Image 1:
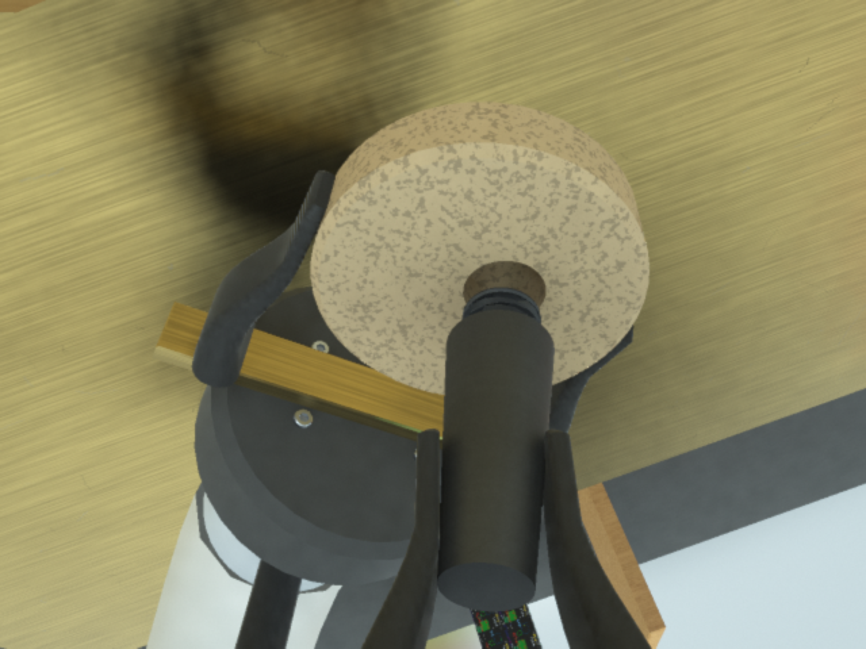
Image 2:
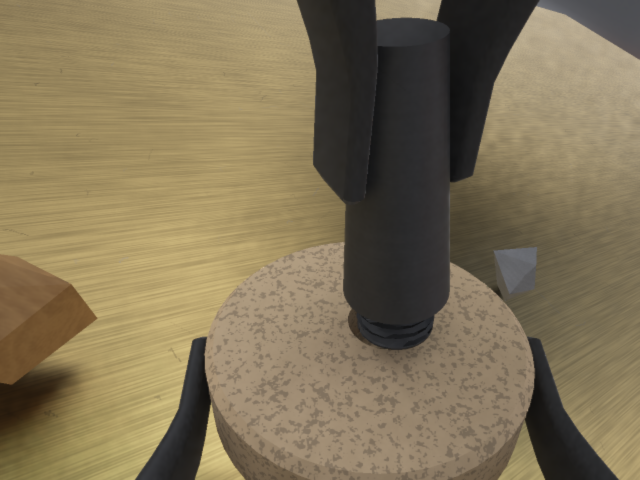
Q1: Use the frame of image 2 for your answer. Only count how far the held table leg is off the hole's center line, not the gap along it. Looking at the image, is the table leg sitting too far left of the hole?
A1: No
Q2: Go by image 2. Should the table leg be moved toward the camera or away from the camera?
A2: away from the camera
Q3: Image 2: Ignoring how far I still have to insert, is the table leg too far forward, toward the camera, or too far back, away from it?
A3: It's too far forward.
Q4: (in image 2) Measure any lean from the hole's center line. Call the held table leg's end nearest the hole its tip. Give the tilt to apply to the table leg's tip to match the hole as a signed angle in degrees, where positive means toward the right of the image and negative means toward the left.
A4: -4°
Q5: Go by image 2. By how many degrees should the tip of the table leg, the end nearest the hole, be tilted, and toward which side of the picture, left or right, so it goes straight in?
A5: 4° to the left
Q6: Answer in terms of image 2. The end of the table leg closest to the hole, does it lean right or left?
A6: It leans right.
